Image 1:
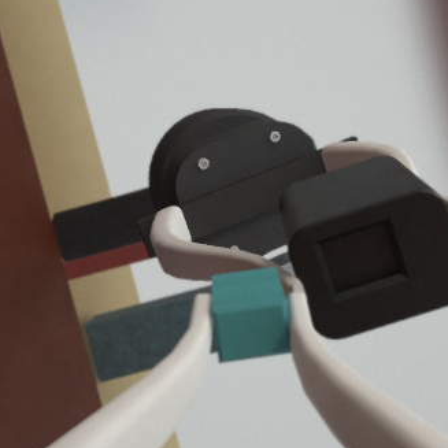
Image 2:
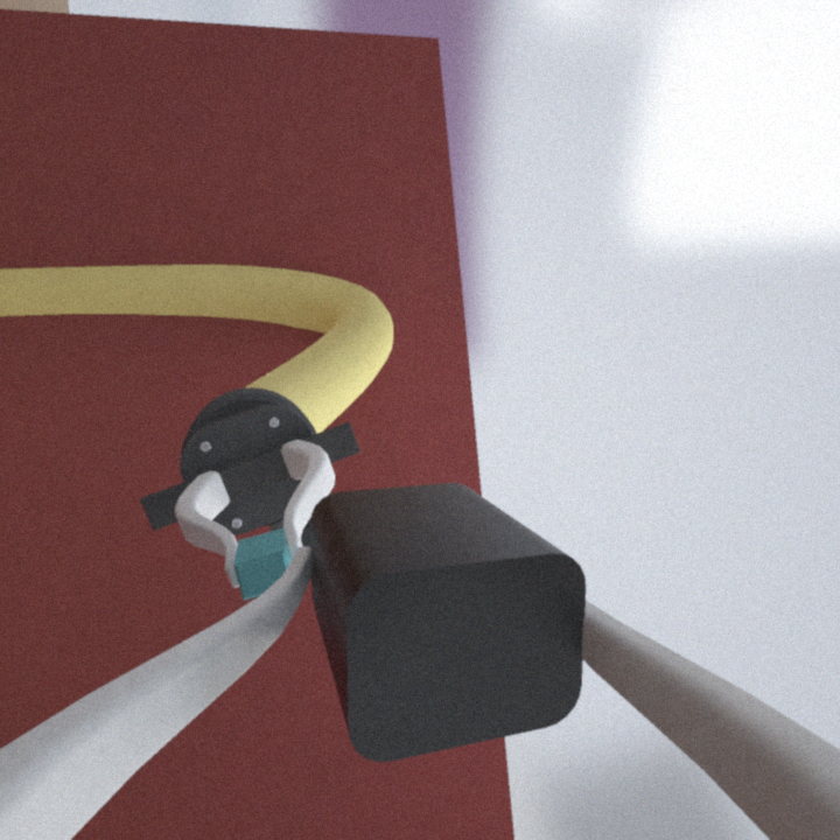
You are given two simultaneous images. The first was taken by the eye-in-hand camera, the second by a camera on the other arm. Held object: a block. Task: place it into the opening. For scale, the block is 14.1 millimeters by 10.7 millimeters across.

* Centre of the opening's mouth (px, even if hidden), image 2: (381, 563)
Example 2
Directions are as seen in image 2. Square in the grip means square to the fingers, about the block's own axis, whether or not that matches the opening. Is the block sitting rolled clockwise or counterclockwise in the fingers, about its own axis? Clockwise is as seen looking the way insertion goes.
Counterclockwise
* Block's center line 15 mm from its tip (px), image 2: (265, 558)
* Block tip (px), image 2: (263, 576)
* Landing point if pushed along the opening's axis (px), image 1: (246, 257)
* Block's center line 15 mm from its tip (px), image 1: (250, 316)
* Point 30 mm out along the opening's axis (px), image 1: (384, 306)
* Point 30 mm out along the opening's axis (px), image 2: (358, 525)
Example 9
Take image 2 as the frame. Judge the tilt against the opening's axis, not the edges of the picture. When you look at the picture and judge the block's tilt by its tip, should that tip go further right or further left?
The tip should go further right.
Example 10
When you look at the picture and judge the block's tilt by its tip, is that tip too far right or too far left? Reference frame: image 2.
The tip is too far left.
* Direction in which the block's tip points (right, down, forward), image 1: [-0.05, -0.12, 0.99]
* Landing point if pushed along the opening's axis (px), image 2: (268, 617)
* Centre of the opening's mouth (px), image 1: (361, 261)
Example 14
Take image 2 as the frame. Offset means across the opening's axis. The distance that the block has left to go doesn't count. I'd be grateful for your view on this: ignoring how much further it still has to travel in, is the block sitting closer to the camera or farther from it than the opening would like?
farther
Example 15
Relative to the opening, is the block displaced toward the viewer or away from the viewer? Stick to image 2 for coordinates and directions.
Away from the viewer
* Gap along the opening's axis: 25 mm
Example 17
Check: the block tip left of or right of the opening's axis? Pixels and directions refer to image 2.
Left
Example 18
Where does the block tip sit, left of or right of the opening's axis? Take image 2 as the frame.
Left
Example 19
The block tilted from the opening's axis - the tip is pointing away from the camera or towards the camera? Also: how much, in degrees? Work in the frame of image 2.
3 deg towards
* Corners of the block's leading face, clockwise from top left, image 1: (216, 277), (272, 269), (276, 308), (221, 316)
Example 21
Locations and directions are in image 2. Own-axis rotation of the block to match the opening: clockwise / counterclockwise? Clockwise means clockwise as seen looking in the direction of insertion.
Counterclockwise
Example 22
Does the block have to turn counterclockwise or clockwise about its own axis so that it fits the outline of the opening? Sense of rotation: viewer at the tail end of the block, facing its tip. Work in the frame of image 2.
Counterclockwise
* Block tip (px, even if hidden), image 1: (246, 293)
